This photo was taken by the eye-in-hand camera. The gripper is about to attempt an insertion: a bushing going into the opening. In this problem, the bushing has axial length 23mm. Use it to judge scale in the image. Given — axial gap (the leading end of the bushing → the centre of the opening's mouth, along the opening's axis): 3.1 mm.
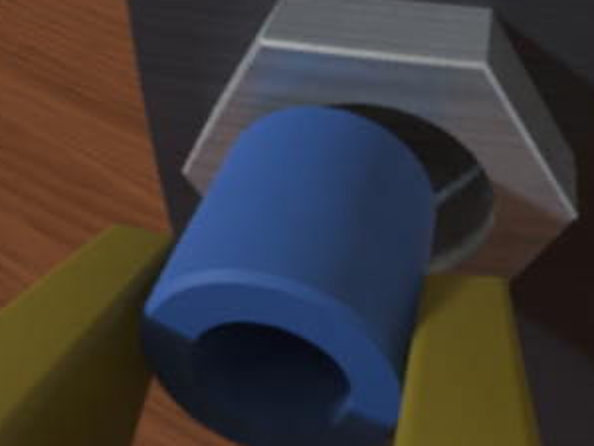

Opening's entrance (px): [373, 201]
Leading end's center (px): [328, 200]
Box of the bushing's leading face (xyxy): [225, 106, 435, 282]
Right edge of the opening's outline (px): [491, 231]
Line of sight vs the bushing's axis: 38 degrees
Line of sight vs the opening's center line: 44 degrees
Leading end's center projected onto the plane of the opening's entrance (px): [334, 179]
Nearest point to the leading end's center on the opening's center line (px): [368, 223]
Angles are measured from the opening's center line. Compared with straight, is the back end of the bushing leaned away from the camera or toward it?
Toward the camera
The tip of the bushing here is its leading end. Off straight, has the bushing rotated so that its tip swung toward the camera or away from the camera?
Away from the camera
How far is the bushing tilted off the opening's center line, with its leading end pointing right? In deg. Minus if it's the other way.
2
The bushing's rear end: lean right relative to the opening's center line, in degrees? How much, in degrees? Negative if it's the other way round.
-2
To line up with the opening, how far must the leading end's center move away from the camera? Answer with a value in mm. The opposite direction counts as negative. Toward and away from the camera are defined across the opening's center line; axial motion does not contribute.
1.5
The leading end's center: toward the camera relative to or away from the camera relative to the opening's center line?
Toward
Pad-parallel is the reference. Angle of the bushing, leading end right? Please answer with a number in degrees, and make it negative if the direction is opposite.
0
